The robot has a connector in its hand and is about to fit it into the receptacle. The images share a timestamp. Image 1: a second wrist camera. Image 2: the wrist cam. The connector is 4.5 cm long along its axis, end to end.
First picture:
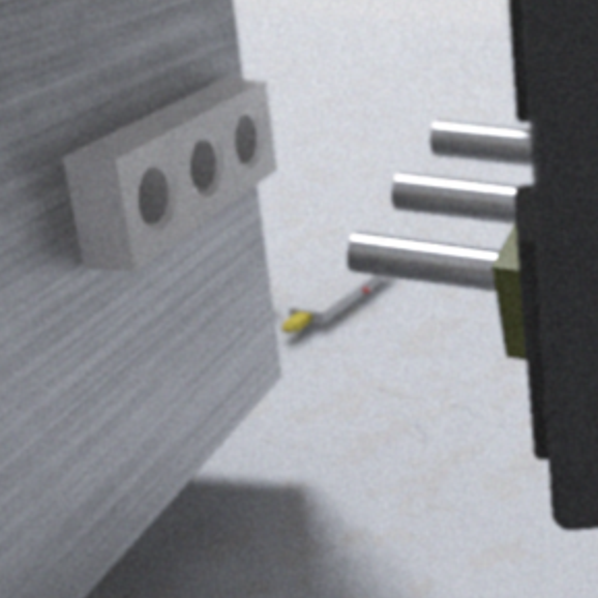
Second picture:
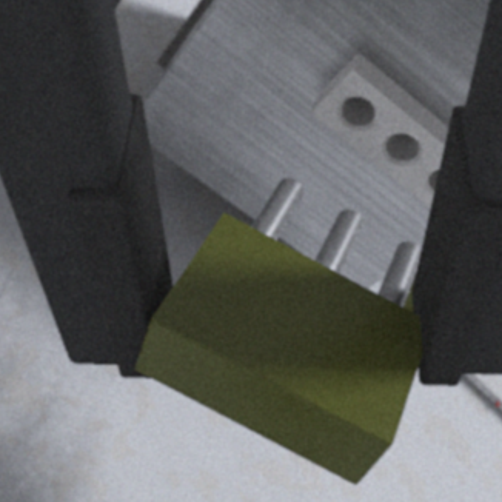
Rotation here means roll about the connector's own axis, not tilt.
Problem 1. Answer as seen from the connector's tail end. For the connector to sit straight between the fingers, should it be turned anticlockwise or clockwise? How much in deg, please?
19° anticlockwise

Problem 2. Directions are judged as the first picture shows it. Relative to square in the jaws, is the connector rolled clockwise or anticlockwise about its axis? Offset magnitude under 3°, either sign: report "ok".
Clockwise

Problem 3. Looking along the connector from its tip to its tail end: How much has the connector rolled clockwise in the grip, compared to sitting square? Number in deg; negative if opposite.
-19

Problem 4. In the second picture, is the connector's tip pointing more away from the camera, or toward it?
Away

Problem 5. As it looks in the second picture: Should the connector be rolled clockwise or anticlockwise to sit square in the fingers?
Anticlockwise
